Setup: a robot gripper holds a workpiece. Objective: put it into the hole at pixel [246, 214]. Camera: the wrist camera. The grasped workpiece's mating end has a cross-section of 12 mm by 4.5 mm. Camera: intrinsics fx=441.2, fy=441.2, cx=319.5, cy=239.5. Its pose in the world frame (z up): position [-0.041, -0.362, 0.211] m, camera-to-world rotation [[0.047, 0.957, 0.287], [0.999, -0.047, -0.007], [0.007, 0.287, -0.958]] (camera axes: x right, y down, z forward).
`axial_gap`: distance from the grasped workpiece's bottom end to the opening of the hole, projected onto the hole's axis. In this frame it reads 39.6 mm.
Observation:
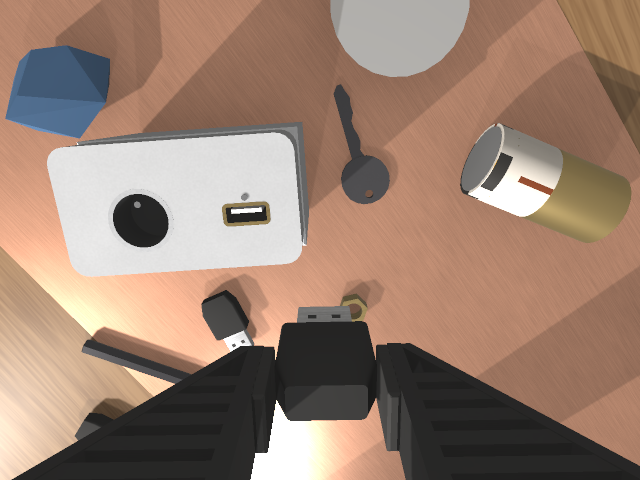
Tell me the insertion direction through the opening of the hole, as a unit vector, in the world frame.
[0.00, 0.00, -1.00]
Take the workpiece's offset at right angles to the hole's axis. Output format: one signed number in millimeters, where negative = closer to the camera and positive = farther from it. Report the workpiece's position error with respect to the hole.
9
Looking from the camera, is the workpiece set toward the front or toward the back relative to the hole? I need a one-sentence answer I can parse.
It is set toward the back.
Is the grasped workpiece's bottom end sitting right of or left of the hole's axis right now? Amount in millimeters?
Right, 27 mm
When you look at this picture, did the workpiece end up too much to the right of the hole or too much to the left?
right
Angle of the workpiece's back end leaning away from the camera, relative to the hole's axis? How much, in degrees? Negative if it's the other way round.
-1.1
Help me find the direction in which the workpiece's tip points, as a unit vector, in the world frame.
[0.02, 0.00, -1.00]
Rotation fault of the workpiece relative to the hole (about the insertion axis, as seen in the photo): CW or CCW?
CW
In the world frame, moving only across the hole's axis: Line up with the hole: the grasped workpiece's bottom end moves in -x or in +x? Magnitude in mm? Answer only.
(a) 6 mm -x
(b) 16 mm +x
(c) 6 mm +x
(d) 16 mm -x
d
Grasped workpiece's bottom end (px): (324, 314)
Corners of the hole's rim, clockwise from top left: (225, 207), (265, 204), (267, 220), (227, 223)
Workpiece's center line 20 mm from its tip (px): (325, 359)
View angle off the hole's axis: 16.1 deg
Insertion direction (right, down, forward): [-0.01, -0.29, 0.96]
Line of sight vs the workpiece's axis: 25.1 deg
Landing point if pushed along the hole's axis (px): (322, 259)
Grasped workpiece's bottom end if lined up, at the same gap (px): (219, 254)
